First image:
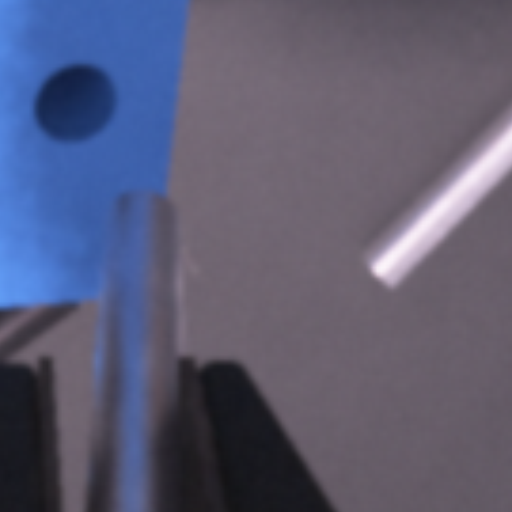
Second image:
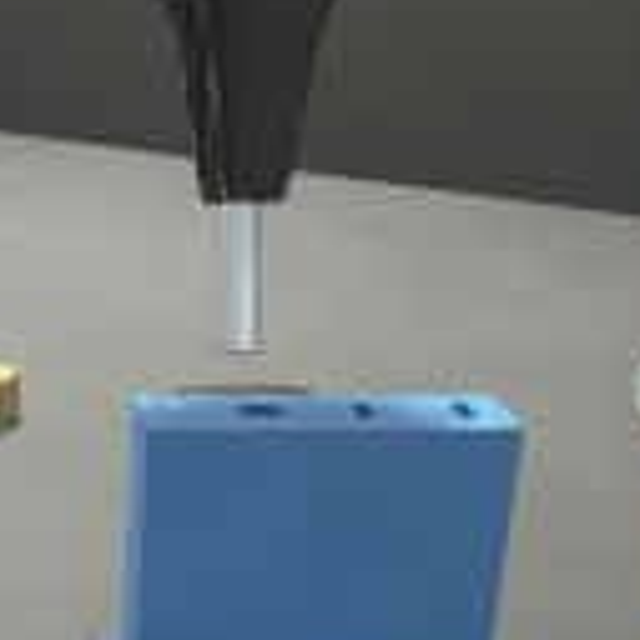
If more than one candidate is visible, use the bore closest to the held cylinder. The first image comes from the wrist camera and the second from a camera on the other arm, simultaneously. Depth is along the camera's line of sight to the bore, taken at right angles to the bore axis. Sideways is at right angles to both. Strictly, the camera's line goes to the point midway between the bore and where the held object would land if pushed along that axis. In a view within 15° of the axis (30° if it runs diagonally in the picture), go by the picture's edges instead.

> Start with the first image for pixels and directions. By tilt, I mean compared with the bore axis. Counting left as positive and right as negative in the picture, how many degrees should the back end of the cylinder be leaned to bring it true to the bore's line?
-17°
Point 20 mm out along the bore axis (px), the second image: (270, 292)

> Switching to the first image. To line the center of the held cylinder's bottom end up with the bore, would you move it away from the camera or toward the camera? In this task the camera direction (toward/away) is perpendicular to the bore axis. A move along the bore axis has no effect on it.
Toward

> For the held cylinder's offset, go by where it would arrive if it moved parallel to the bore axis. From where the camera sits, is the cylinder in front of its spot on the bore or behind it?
behind

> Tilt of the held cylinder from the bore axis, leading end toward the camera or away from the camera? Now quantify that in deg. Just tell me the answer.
Away, 10 degrees

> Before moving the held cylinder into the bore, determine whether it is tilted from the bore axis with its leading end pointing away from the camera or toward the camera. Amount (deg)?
Away, 10 degrees
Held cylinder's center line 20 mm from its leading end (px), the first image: (138, 392)
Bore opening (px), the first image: (75, 103)
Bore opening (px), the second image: (261, 410)
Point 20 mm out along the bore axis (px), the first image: (148, 237)
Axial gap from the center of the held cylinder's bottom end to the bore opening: 11.1 mm
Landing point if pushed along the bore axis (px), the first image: (103, 152)
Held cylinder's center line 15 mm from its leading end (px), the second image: (239, 258)
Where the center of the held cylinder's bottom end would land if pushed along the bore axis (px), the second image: (234, 416)
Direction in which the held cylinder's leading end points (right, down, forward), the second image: [0.02, 0.99, 0.12]
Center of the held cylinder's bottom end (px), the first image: (142, 224)
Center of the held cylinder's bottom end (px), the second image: (239, 351)
